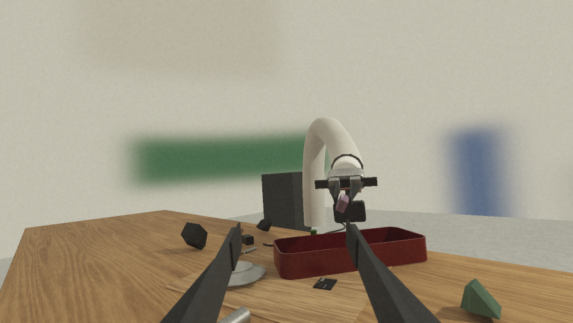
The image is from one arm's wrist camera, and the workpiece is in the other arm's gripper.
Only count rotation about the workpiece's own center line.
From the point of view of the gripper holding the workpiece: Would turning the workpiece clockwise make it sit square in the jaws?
Yes
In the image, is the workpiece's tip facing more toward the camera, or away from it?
Toward
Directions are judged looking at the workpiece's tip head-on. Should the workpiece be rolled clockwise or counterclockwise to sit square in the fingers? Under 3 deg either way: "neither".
Counterclockwise
